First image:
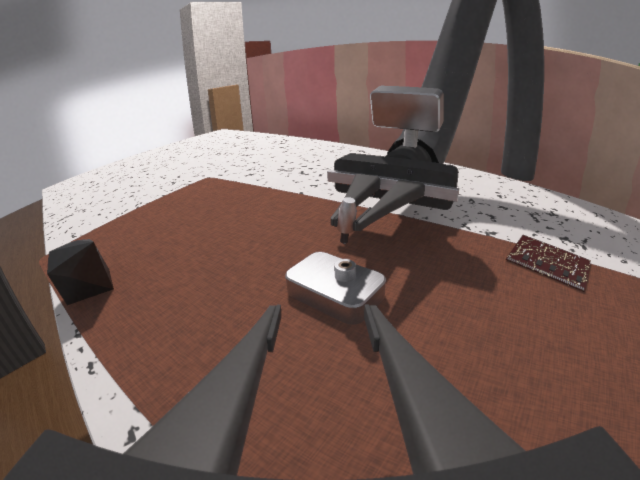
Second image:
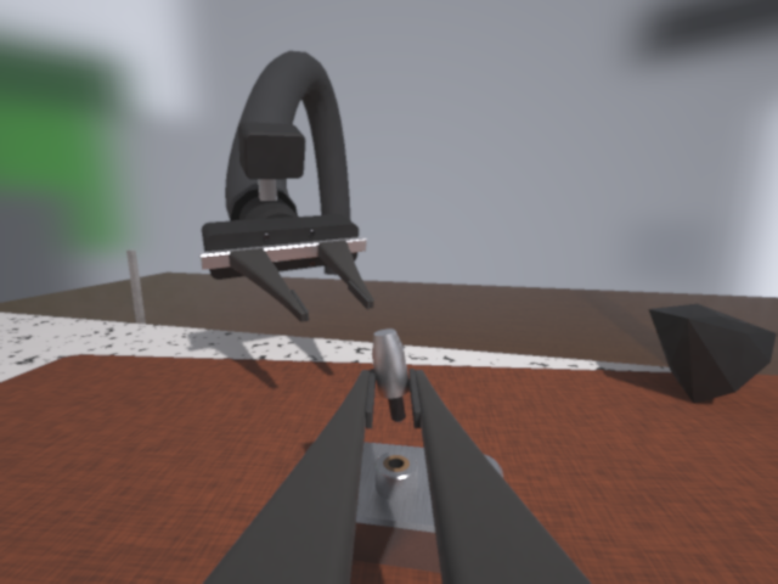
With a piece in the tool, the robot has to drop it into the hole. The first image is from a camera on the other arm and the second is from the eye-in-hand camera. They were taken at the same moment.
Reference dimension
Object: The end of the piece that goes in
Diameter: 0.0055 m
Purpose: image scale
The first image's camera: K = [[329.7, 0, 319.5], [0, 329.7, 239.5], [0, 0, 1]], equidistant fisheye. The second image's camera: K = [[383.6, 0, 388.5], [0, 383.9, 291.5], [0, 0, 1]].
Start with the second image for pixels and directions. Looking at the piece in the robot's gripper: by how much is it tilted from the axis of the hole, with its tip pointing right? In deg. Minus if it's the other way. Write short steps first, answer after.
Tip at (398, 419)
30 mm back along its center line: (385, 339)
If it were straight, that would be at (399, 339)
The difference has a component of 13.4 px left
At about 2.91 px/mm, that's 13.4 / 2.91 = 4.6 mm
Its tail end leans asin(4.6 / 30) = 9° that way, so its tip points right
So: 9
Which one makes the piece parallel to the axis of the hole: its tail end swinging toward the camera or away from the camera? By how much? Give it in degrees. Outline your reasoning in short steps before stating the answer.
If it were straight, the piece would be seen about 60° from end-on
It's seen about 62° from end-on
Its tail end leans 62 - 60 = 2° away from the camera, so its tip points toward the camera
So: toward, 2°
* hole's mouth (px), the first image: (345, 264)
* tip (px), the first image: (343, 242)
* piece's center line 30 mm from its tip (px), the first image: (348, 203)
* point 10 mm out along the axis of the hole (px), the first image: (344, 252)
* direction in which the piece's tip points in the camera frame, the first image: [-0.06, 0.81, 0.58]
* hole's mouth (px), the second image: (396, 463)
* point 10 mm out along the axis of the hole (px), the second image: (396, 438)
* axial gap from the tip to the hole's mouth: 17.9 mm
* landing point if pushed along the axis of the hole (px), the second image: (398, 464)
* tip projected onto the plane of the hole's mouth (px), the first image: (344, 264)
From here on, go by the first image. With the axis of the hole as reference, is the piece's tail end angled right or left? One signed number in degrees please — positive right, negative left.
7
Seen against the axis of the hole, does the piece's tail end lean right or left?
right
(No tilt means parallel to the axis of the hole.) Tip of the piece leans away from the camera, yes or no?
Yes
